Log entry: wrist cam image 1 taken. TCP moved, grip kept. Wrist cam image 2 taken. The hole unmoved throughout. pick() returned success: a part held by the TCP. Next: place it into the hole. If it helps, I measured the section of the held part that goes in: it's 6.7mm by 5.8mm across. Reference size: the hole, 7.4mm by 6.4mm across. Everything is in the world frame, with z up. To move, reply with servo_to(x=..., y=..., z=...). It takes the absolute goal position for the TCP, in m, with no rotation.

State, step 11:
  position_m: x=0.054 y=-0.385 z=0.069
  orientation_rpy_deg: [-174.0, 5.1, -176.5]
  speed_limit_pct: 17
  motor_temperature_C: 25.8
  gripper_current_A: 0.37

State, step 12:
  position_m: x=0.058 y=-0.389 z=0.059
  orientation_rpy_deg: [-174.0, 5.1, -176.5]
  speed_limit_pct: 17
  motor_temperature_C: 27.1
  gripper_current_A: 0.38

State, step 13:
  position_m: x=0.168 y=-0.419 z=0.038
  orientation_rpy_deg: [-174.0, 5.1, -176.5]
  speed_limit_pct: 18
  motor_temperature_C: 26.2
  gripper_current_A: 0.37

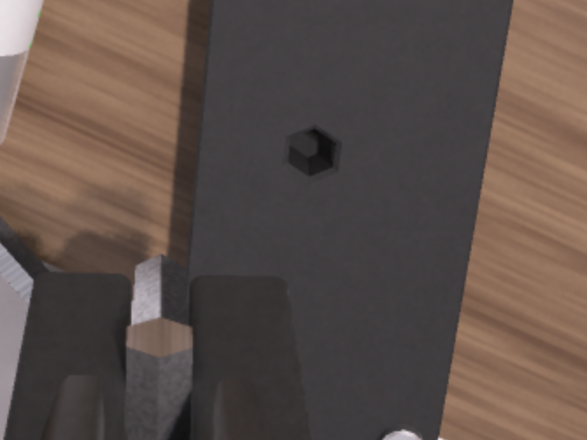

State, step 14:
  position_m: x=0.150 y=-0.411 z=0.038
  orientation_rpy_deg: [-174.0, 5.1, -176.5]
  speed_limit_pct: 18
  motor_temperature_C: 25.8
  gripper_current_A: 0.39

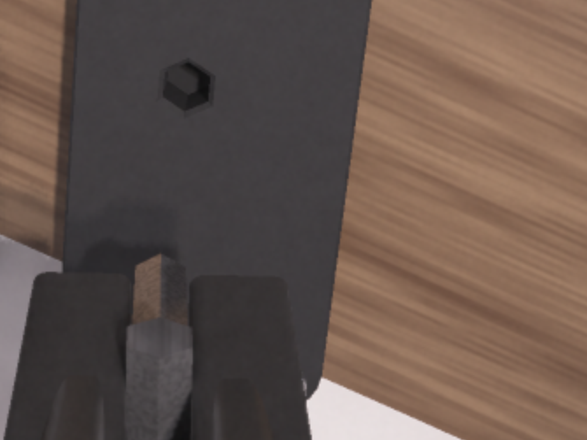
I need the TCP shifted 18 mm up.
servo_to(x=0.150, y=-0.411, z=0.056)
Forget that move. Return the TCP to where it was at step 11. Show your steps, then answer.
Now at x=0.150 y=-0.411 z=0.038
Move by x=-0.096 y=0.026 z=0.031
x: 0.150 - 0.096 = 0.054
y: -0.411 + 0.026 = -0.385
z: 0.038 + 0.031 = 0.069
Answer: servo_to(x=0.054, y=-0.385, z=0.069)
